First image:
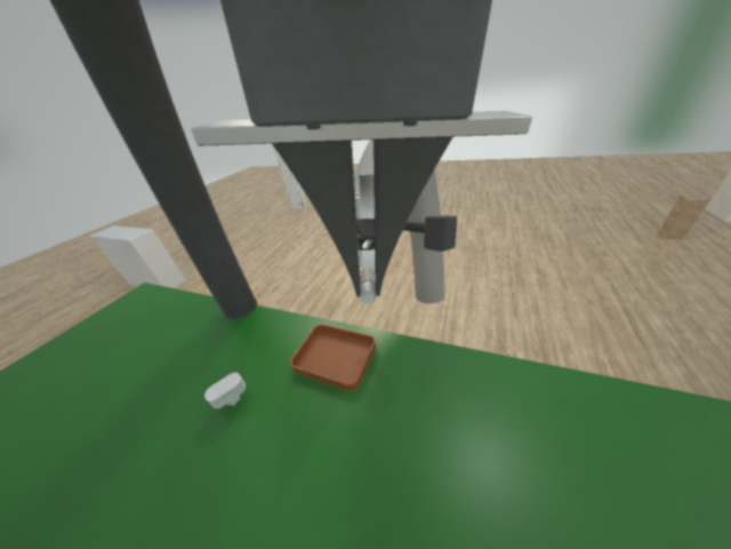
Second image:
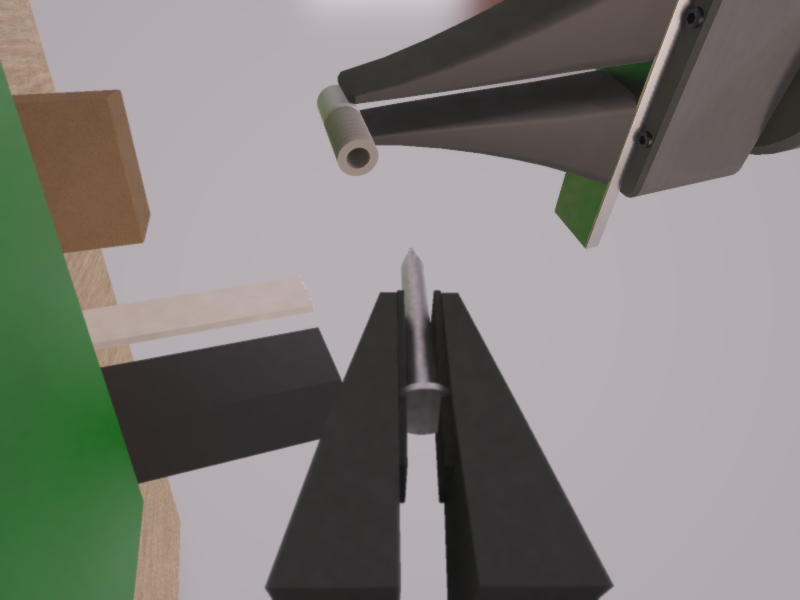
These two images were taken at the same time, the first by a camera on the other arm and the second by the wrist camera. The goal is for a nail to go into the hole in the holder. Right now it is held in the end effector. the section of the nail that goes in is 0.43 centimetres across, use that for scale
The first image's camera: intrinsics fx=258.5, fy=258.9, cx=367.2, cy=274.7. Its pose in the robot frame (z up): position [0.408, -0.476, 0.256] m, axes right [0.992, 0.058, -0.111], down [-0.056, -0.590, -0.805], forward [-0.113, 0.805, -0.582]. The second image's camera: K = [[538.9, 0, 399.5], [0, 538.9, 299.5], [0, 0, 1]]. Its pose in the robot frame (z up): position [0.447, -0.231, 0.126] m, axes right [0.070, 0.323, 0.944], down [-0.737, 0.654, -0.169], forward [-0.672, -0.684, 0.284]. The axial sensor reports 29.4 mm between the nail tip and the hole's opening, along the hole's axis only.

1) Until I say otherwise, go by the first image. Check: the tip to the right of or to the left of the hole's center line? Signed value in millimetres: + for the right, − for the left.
-2

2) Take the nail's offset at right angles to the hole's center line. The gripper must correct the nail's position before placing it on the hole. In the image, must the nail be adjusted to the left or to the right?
To the right

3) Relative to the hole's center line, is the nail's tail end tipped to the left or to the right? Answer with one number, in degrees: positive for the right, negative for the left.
10

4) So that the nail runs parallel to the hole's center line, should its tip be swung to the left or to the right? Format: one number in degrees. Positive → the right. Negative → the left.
10

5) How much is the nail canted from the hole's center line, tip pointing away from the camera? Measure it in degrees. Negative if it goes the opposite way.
-15

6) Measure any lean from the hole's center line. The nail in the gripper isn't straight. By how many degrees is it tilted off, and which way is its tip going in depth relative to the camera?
15°, tip toward the camera

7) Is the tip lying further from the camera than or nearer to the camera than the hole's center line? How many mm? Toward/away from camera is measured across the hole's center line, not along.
nearer, 3 mm
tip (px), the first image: [364, 248]
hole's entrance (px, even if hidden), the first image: [367, 273]
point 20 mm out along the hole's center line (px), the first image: [366, 258]
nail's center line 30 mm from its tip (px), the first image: [370, 240]
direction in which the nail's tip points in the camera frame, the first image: [-0.16, 0.32, -0.93]
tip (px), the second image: [410, 248]
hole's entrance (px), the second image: [358, 158]
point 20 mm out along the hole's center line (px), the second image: [381, 213]
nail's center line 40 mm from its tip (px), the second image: [423, 412]
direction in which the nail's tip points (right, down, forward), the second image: [-0.03, -0.62, 0.79]
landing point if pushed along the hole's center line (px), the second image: [373, 163]
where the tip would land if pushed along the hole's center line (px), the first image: [364, 268]

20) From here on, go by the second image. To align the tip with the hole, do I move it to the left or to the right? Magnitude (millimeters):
left, 3 mm
